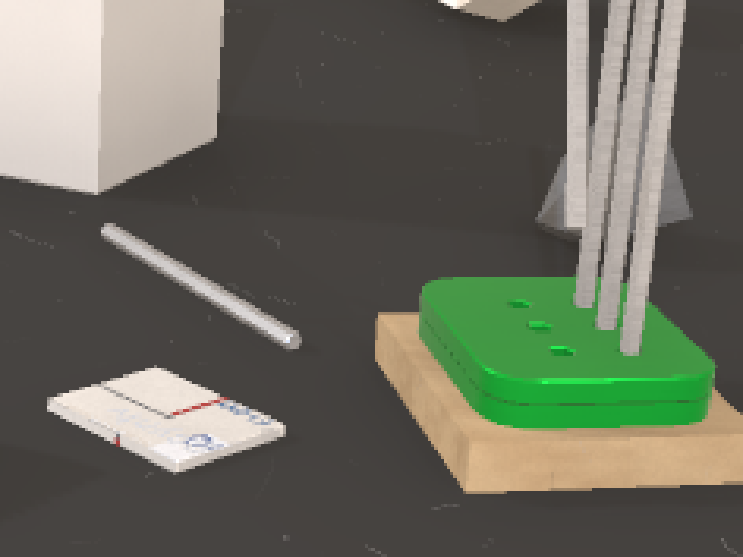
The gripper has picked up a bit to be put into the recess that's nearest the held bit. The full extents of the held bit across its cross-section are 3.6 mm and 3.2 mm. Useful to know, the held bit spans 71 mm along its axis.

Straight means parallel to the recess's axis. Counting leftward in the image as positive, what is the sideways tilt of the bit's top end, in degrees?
6°
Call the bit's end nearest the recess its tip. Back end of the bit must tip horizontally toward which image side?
Right
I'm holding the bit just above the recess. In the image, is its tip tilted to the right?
Yes
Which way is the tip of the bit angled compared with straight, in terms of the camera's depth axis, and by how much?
Toward the camera, 19°
